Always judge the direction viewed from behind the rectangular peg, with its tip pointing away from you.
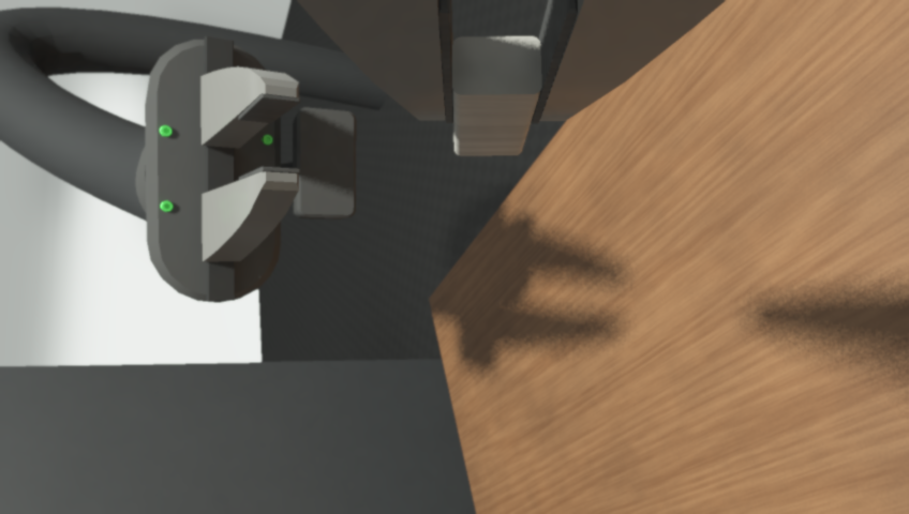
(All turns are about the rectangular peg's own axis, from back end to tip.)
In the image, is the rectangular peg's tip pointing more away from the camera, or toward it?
away
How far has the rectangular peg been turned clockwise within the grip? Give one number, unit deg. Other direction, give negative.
-0.7
